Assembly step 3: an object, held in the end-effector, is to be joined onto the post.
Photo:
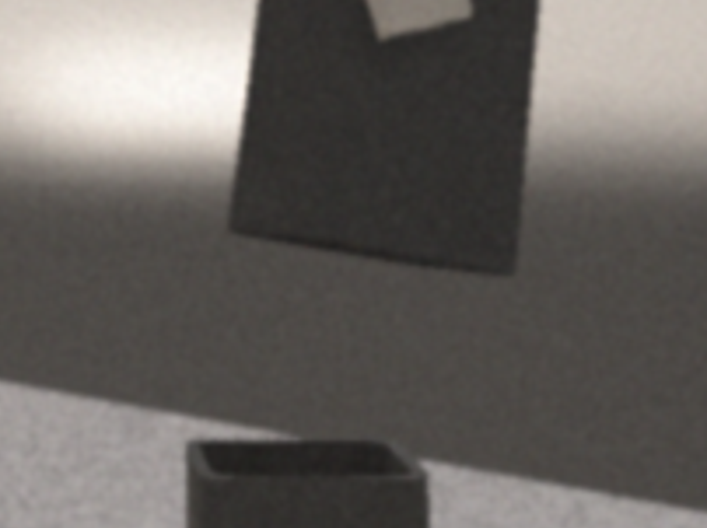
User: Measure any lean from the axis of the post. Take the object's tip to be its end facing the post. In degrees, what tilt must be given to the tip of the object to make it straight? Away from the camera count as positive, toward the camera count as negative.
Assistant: +8.3°
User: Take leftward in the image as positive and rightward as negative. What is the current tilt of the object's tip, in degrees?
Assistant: 7.5°
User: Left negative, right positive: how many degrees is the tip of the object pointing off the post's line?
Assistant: -7.5°
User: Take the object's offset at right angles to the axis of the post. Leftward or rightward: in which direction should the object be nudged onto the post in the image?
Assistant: Leftward
